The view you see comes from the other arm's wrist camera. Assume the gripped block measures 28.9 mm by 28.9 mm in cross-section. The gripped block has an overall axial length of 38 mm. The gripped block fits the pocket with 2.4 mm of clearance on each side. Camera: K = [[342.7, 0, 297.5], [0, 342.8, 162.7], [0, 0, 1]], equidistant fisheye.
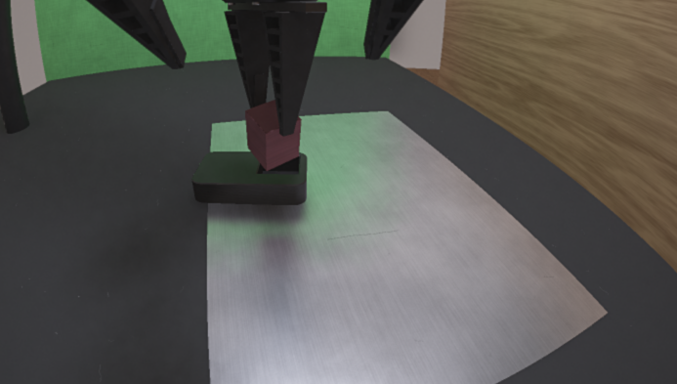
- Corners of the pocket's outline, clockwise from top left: [262, 154], [299, 155], [298, 173], [257, 173]
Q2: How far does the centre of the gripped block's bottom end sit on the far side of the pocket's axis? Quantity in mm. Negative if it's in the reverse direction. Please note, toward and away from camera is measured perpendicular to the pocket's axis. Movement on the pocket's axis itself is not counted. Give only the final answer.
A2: -17.8
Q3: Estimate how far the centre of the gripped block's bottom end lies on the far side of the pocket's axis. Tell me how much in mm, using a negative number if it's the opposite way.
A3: -17.8
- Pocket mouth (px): [279, 163]
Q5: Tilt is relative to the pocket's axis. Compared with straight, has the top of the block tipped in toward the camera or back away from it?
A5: It has tipped 20 degrees in toward the camera.
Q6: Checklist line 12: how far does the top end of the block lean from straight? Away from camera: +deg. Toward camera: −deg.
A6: -20°
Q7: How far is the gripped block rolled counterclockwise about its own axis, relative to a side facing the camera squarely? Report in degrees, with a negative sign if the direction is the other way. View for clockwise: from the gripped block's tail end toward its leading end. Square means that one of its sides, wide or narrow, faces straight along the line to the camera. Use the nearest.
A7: +32
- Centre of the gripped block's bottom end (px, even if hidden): [272, 152]
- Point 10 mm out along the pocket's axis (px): [278, 153]
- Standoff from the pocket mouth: 19.6 mm
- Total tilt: 20°
